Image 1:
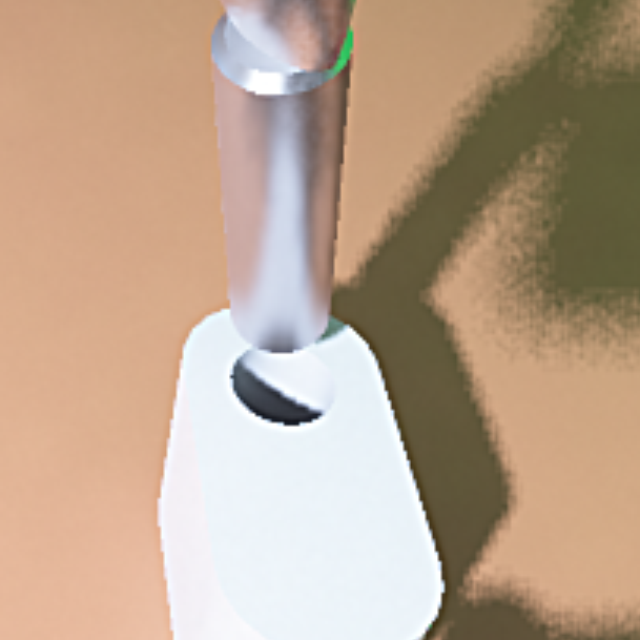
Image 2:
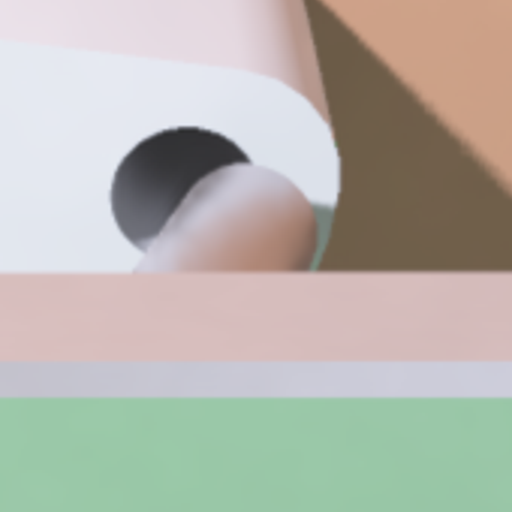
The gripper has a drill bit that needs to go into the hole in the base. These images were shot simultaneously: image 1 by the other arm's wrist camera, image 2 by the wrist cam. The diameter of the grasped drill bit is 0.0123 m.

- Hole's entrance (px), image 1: [283, 382]
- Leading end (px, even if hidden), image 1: [279, 313]
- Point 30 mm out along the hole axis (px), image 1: [329, 209]
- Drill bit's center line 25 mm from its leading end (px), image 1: [280, 203]
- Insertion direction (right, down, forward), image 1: [-0.02, 0.71, 0.70]
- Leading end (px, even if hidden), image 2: [248, 231]
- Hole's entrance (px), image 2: [185, 195]
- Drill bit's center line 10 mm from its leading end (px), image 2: [233, 256]
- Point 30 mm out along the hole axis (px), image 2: [202, 354]
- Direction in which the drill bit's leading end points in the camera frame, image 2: [0.19, -0.28, 0.94]
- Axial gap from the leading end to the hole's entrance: 7.5 mm
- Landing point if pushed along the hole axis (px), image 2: [242, 195]
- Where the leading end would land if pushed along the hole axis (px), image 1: [270, 352]
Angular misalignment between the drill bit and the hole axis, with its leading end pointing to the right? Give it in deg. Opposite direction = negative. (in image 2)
9
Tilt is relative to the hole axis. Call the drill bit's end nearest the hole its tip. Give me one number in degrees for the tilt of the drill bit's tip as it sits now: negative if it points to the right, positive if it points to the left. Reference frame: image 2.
-9°
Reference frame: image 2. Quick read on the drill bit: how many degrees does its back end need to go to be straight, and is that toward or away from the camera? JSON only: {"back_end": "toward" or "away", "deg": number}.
{"back_end": "away", "deg": 15}
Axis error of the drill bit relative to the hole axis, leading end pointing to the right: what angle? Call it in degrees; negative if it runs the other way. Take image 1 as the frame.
6
